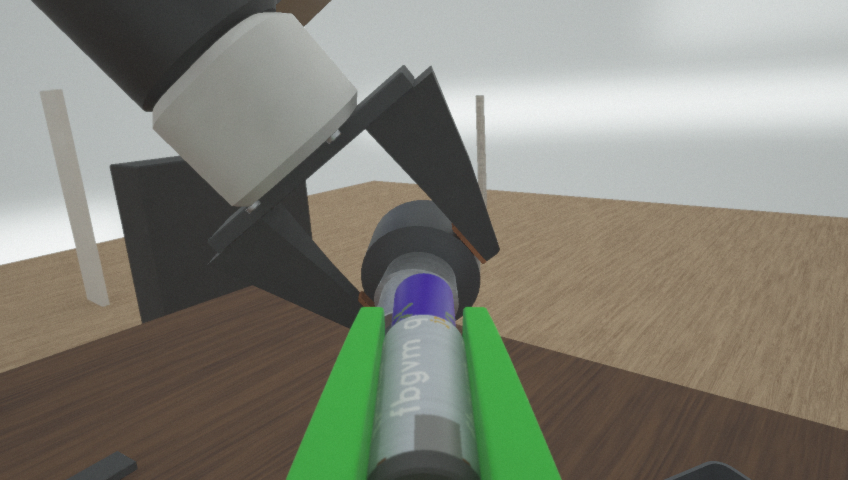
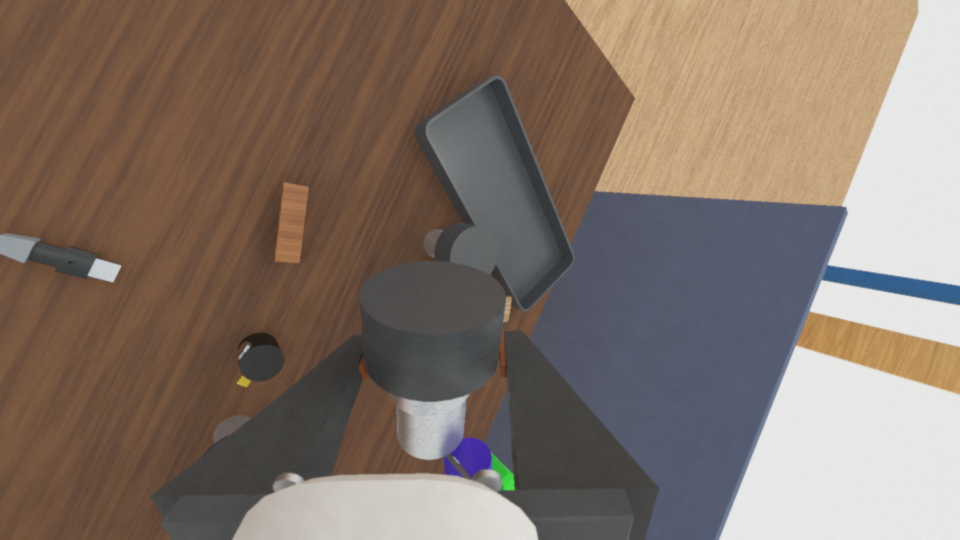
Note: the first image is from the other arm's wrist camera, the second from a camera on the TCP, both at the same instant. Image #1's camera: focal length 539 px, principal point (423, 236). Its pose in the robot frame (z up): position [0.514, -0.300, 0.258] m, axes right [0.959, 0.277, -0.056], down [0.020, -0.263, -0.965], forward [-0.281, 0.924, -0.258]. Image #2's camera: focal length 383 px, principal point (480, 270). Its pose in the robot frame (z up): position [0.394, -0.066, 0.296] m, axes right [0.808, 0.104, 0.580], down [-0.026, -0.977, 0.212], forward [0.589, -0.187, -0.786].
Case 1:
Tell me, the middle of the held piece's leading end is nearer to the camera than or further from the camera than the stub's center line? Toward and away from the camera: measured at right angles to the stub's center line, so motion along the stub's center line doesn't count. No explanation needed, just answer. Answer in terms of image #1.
further
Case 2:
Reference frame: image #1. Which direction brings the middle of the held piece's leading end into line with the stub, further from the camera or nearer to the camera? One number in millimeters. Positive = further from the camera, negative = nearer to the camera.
-17.1
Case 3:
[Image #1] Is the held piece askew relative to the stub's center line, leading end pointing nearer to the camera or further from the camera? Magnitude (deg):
further, 4°
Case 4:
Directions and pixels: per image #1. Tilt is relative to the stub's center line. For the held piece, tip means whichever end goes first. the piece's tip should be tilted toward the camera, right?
yes
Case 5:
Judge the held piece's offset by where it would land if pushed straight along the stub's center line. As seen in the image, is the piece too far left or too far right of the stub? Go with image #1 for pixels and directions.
Too far left
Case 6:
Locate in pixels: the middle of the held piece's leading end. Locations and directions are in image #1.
(408, 343)
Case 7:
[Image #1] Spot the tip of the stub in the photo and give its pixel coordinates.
(423, 299)
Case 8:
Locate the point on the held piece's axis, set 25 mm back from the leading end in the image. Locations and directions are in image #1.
(416, 298)
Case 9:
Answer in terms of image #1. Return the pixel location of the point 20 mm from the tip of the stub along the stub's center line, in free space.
(423, 268)
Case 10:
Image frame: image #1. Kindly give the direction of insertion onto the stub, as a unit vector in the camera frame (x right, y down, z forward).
[0.00, 0.40, -0.92]
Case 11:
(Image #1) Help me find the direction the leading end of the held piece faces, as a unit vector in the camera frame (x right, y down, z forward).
[-0.09, 0.45, -0.89]
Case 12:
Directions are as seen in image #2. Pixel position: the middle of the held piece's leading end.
(430, 431)
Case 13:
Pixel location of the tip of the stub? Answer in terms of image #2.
(467, 457)
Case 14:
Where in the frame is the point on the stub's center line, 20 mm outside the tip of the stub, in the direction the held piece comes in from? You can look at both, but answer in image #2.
(465, 417)
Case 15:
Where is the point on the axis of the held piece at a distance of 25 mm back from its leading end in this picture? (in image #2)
(432, 380)
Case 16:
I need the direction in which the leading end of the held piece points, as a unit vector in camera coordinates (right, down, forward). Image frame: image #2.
[-0.08, 0.89, 0.44]
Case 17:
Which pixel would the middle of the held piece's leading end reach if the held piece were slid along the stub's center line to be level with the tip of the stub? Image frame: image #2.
(431, 435)
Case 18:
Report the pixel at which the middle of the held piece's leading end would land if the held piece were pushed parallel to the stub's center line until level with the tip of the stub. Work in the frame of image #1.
(408, 347)
